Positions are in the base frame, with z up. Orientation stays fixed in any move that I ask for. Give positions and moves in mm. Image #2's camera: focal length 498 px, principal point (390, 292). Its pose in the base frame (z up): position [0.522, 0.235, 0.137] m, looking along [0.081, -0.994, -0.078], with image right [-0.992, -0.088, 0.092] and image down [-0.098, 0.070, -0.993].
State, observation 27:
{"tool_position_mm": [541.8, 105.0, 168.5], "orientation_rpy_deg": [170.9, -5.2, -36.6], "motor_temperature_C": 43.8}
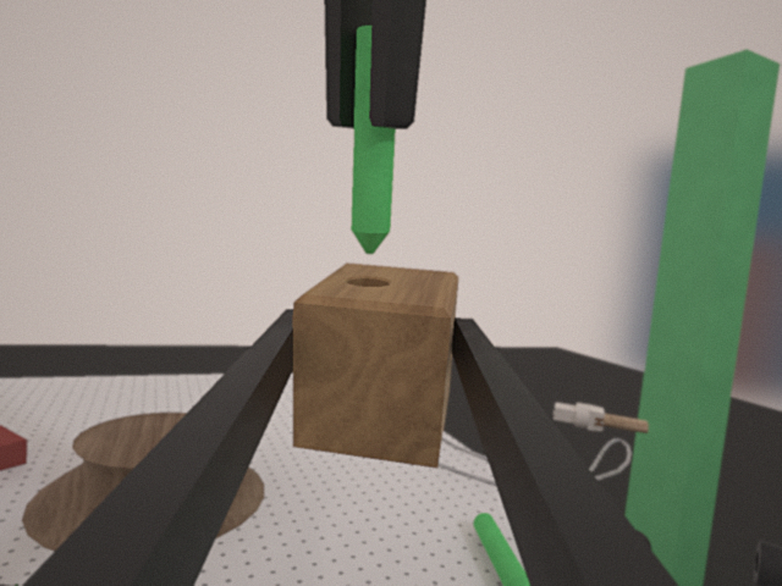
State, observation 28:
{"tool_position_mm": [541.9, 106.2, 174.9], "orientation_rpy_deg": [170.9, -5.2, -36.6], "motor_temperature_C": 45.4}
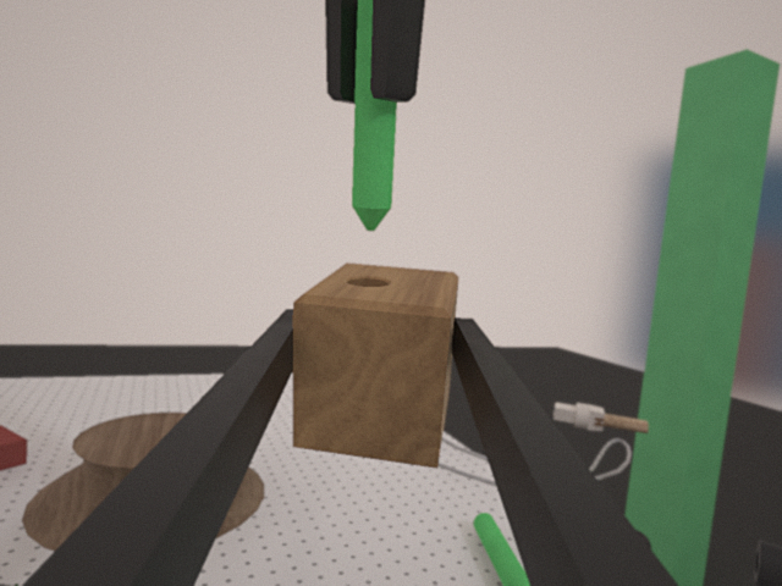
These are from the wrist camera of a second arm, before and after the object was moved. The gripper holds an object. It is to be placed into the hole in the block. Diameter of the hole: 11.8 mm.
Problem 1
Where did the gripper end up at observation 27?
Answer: [541.8, 105.0, 168.5]

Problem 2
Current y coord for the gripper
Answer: 106.2
